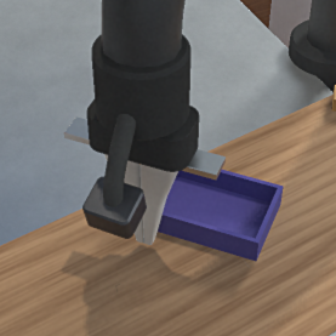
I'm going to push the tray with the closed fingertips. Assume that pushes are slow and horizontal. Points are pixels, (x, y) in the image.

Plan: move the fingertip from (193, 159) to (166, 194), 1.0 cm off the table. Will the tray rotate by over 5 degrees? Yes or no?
Yes
